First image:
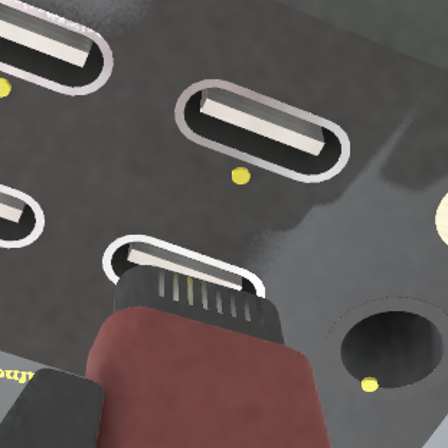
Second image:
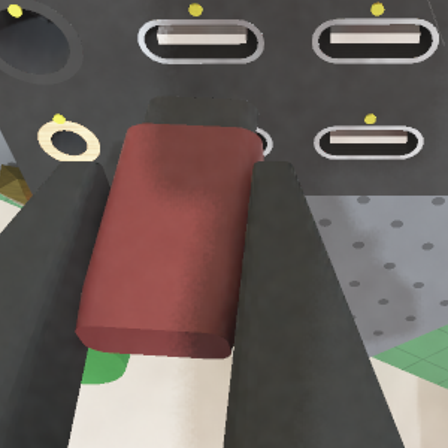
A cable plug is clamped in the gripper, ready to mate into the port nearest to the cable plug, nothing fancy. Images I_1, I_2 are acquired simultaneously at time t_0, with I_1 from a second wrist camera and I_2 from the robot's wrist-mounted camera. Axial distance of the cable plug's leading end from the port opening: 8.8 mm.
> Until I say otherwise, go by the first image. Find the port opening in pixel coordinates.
(184, 278)
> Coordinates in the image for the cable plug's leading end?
(198, 302)
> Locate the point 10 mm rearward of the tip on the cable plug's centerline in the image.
(203, 392)
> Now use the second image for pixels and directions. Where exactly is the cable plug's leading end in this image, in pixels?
(203, 109)
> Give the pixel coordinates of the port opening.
(201, 42)
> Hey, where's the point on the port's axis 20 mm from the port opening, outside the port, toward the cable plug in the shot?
(185, 129)
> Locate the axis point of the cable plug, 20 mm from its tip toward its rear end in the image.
(181, 213)
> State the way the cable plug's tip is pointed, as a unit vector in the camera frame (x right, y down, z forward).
[0.07, -0.84, 0.53]
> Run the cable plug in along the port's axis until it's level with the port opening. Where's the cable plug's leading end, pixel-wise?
(209, 74)
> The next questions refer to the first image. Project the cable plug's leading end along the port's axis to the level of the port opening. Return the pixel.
(201, 238)
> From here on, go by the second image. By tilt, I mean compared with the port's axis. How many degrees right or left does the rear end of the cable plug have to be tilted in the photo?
1.9° right.
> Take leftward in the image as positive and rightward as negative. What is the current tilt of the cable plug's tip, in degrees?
-1.9°
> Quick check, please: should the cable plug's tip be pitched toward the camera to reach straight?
No
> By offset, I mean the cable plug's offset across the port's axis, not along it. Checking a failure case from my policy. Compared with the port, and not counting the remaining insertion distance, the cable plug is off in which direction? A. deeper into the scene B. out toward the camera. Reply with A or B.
A
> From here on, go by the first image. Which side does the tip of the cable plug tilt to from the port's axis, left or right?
left
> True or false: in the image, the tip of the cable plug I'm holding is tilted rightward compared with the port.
False
